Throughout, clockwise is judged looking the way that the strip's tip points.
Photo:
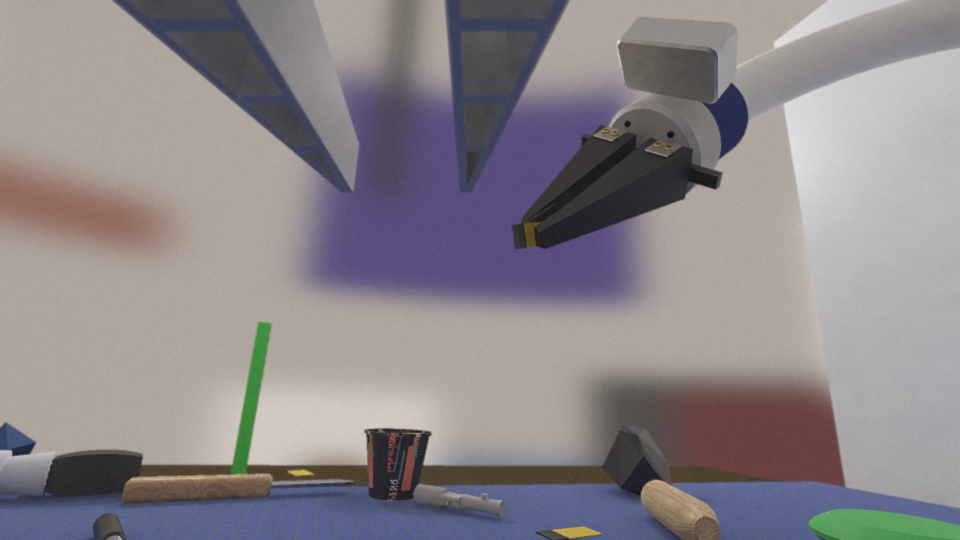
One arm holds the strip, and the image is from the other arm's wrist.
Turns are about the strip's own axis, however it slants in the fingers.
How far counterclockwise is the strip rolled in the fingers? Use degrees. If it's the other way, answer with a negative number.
-28
